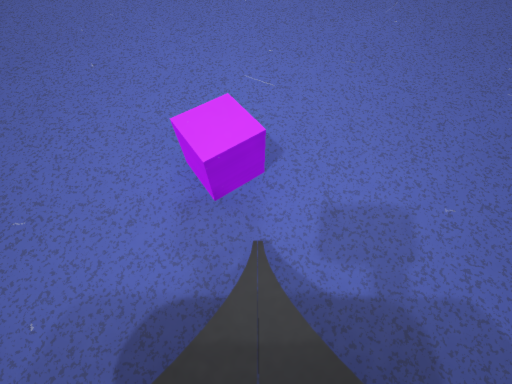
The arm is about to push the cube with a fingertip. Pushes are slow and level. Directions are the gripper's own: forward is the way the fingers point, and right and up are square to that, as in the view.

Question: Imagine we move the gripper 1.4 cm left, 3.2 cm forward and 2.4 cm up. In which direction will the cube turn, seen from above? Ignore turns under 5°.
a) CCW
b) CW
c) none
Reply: c

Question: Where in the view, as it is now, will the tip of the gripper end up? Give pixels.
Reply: [232, 175]

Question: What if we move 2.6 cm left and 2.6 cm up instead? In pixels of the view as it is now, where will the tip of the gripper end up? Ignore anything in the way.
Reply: [197, 192]
